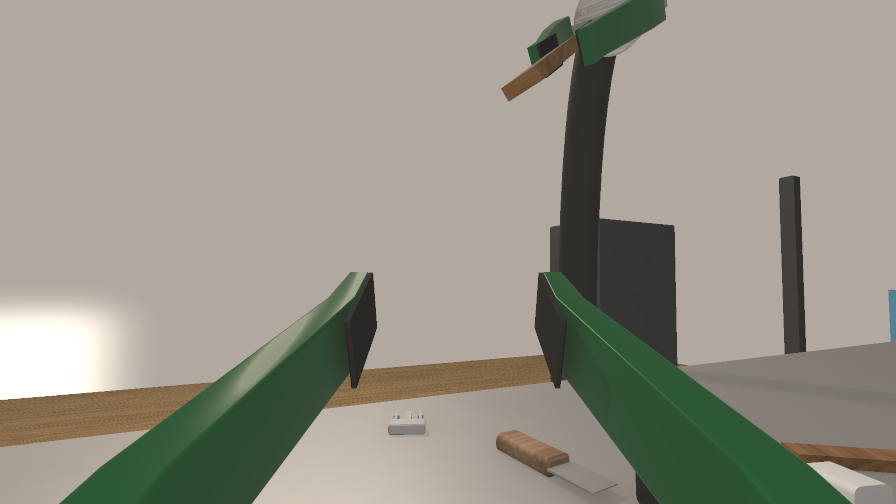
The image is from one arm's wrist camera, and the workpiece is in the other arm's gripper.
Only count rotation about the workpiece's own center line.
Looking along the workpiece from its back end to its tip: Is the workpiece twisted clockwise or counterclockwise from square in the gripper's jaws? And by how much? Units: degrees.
15 degrees clockwise
